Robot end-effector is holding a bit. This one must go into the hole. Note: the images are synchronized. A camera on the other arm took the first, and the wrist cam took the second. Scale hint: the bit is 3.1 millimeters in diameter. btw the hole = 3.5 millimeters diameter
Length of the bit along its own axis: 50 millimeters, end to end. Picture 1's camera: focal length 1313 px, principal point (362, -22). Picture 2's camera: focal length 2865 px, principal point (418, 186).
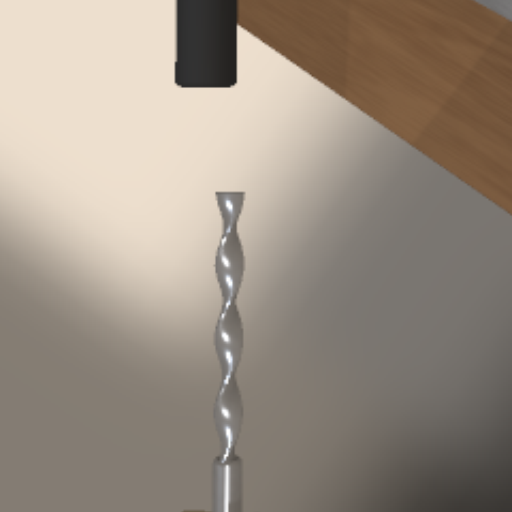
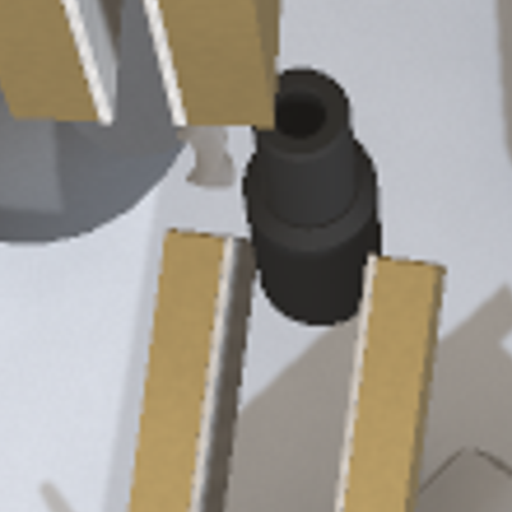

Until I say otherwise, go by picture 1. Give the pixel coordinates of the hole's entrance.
(206, 86)
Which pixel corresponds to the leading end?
(230, 192)
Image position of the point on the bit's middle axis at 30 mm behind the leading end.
(227, 479)
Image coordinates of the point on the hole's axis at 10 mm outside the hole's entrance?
(205, 175)
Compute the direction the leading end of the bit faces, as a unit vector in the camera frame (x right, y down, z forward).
[0.01, -1.00, 0.03]
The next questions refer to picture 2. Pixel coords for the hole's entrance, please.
(300, 112)
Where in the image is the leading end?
(211, 178)
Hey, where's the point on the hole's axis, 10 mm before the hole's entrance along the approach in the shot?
(293, 56)
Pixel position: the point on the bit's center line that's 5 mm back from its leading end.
(205, 151)
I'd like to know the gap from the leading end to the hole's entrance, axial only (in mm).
11 mm
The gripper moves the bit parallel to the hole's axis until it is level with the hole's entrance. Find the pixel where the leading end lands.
(224, 233)
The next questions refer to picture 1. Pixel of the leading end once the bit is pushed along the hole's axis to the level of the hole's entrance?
(231, 91)
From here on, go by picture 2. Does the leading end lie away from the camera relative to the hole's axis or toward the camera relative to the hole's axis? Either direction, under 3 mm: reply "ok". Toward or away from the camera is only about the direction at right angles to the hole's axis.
Toward
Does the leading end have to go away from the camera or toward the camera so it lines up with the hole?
Away
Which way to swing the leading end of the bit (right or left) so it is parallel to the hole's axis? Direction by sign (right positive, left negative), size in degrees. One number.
0.0
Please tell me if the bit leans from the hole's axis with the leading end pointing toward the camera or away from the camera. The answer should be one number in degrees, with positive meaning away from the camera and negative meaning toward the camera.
0.0
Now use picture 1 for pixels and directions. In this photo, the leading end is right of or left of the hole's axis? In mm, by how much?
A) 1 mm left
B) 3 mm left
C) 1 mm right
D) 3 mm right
D
